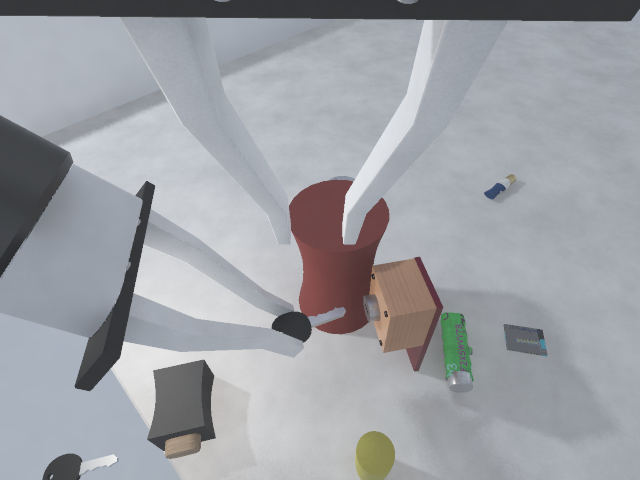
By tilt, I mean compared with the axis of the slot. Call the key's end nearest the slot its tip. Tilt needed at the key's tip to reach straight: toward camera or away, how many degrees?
Toward, 9°

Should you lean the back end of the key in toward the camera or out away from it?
away

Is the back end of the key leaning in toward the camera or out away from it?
toward

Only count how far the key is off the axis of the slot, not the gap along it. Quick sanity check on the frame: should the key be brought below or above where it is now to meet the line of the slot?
Below

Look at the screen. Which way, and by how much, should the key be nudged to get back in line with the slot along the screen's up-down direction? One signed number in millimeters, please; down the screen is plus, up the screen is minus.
+2 mm

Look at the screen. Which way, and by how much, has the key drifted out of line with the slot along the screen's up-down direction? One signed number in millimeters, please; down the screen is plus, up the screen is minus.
-2 mm

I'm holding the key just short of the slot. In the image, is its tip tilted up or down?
Up

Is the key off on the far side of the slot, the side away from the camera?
No
